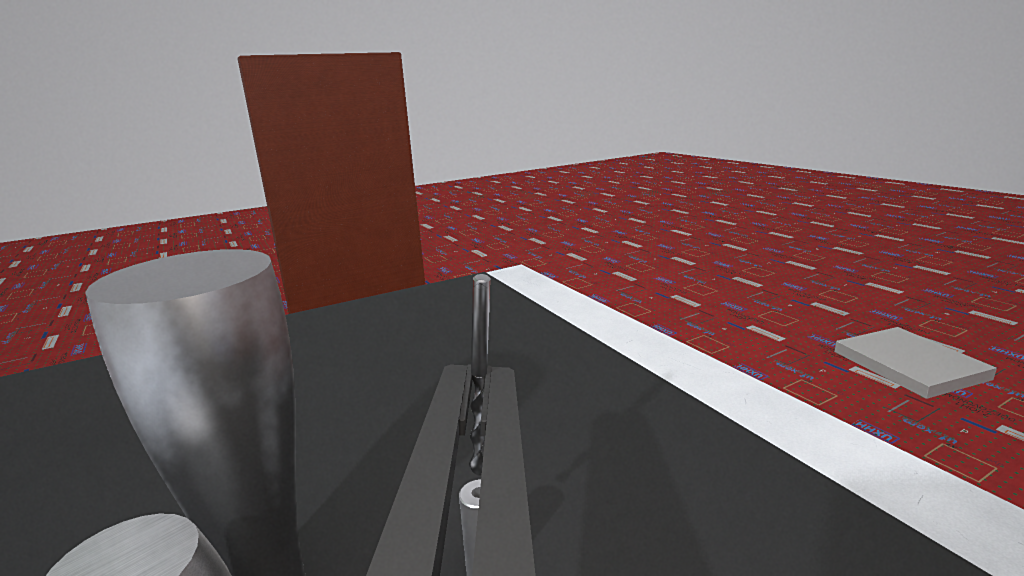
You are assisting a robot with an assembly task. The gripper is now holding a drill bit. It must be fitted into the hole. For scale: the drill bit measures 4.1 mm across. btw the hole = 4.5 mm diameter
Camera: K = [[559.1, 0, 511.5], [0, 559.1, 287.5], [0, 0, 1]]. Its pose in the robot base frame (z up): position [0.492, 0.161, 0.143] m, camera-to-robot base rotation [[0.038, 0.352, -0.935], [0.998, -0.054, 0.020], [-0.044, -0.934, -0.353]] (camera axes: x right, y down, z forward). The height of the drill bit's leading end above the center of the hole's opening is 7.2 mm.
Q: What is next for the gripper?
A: Tilt the drill bit's tail end 5° to the left and 7° further from the camera, pivoting on its leading end. Then push it straight in.
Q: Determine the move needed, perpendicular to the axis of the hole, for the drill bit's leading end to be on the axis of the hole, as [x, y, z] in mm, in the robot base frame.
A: [0.3, 0.4, 0.0]
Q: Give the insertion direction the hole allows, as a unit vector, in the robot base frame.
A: [0.00, 0.00, -1.00]
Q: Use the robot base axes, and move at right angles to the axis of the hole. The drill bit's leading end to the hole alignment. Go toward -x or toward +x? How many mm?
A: 0.3 mm +x
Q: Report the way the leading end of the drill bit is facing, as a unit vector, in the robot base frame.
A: [-0.11, -0.09, -0.99]
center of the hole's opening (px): (479, 492)
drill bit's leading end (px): (476, 471)
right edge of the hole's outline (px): (486, 491)
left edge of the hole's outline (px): (471, 493)
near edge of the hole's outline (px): (479, 497)
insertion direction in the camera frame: [0.04, 0.93, 0.35]
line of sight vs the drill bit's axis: 45°
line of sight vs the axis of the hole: 50°
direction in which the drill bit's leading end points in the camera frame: [-0.05, 0.89, 0.45]
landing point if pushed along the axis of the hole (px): (477, 491)
